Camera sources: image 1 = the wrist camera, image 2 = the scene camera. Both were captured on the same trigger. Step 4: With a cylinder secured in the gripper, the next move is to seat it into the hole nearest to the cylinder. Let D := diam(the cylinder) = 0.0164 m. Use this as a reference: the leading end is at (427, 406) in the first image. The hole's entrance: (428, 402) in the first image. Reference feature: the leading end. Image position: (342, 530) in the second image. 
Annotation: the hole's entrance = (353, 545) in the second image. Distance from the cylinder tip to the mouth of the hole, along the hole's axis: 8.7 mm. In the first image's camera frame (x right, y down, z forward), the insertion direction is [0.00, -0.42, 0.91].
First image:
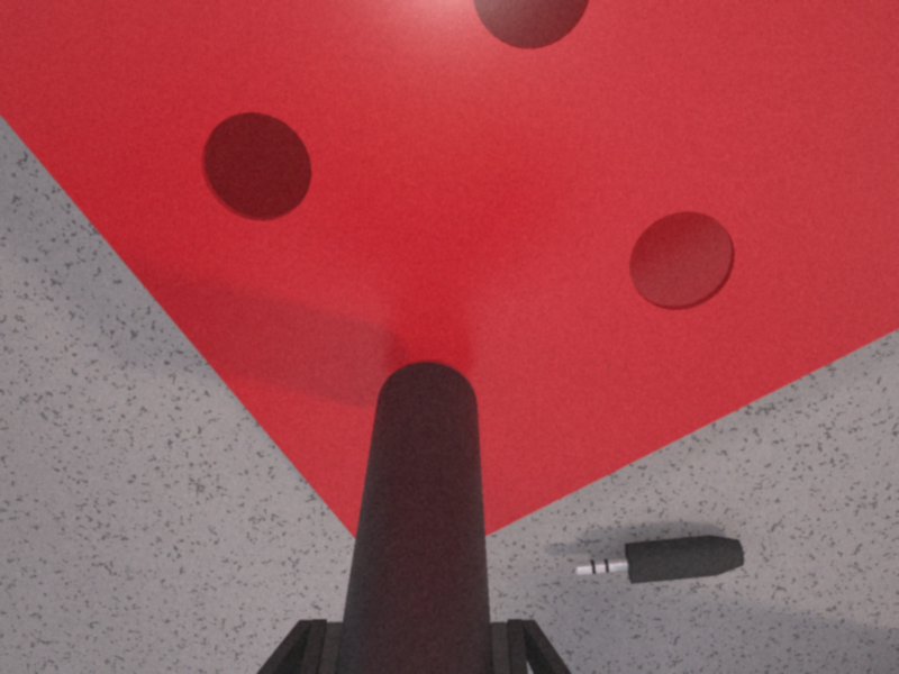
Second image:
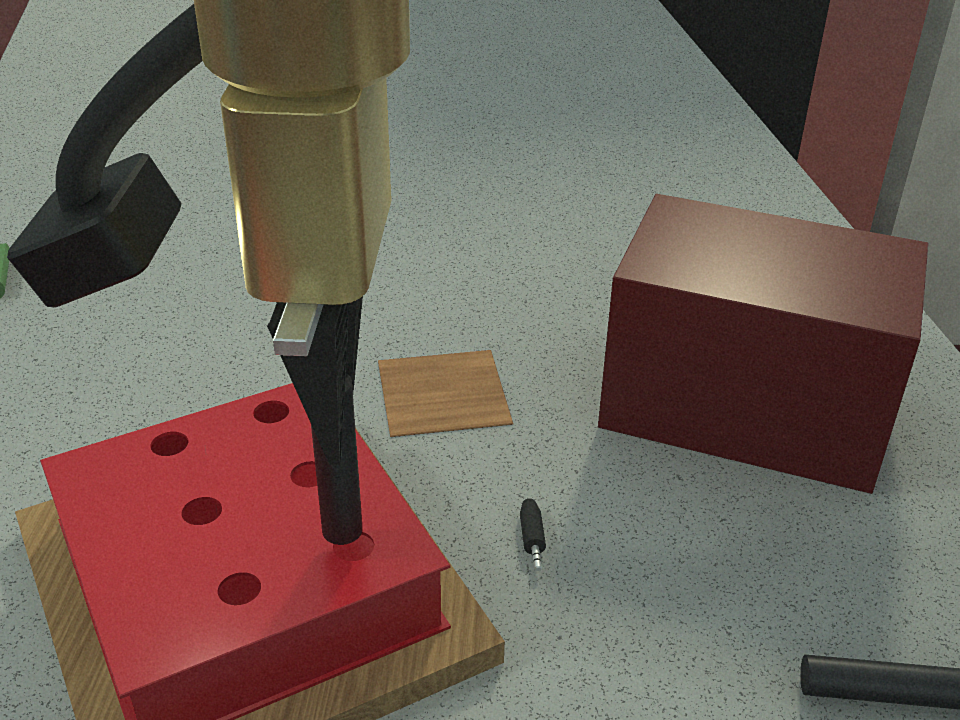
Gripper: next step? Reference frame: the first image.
Move the cylinder 4 mm away from the camera. Then push it straight in.
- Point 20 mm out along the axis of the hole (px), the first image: (425, 466)
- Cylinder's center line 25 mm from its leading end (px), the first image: (422, 497)
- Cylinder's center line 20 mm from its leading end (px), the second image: (339, 494)
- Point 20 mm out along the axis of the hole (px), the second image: (350, 510)
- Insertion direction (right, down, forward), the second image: [-0.01, 0.80, 0.60]
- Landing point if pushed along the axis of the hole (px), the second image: (343, 545)
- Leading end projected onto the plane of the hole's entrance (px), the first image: (428, 381)
